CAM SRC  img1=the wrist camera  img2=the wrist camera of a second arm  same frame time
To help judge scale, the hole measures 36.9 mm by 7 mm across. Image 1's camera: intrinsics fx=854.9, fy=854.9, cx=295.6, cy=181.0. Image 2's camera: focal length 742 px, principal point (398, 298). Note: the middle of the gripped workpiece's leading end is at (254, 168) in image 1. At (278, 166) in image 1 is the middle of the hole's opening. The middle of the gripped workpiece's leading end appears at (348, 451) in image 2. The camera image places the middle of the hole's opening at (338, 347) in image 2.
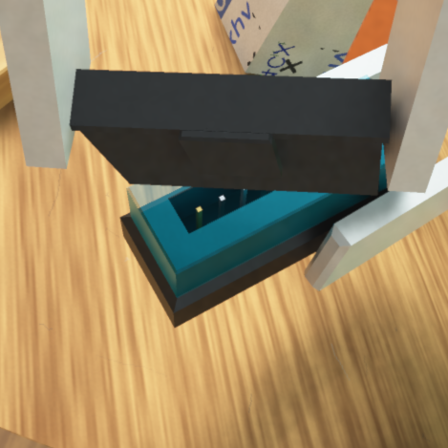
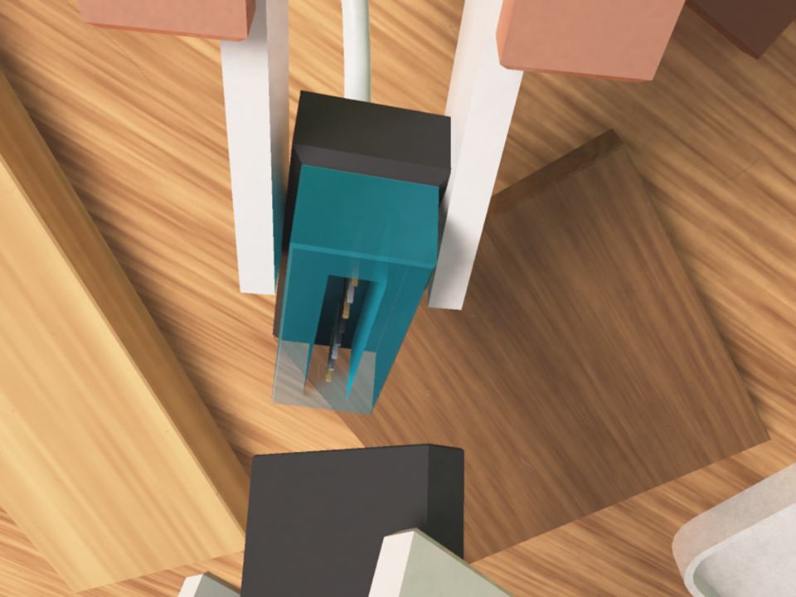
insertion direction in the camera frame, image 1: [-0.11, 0.44, 0.89]
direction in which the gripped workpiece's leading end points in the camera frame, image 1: [0.07, 0.27, 0.96]
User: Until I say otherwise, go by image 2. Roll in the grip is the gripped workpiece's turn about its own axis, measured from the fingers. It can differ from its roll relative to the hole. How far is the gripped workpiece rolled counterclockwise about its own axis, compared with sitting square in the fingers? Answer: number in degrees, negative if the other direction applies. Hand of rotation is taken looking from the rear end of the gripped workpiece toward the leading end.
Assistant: -1
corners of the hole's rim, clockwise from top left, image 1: (167, 198), (359, 105), (381, 136), (188, 233)
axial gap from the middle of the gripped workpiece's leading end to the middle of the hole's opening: 12.1 mm
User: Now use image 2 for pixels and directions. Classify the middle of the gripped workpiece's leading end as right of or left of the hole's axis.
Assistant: right
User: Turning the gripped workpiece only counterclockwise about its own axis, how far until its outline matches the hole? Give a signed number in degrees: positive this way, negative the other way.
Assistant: +35
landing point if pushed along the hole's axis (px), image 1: (249, 202)
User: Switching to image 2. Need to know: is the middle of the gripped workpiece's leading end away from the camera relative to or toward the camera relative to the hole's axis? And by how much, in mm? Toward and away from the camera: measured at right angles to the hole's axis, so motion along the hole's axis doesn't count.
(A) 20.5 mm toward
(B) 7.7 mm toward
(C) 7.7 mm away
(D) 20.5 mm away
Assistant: C
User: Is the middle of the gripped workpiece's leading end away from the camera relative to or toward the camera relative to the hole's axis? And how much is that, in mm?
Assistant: away, 7.7 mm
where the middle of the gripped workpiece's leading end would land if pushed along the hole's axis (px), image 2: (354, 372)
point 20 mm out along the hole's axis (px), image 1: (290, 103)
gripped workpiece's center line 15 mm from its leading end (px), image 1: (241, 135)
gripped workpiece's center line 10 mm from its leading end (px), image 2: (344, 526)
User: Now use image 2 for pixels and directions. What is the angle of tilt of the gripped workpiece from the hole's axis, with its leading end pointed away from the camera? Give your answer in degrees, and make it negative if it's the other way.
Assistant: -14
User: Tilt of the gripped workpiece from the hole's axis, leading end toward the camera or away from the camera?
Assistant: toward
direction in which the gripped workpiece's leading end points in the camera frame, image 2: [0.03, -0.96, 0.29]
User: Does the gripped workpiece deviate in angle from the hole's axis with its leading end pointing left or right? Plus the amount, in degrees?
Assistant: left, 2°
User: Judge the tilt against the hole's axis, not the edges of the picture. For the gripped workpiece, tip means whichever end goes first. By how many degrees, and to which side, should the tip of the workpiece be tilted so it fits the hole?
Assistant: 2° to the right
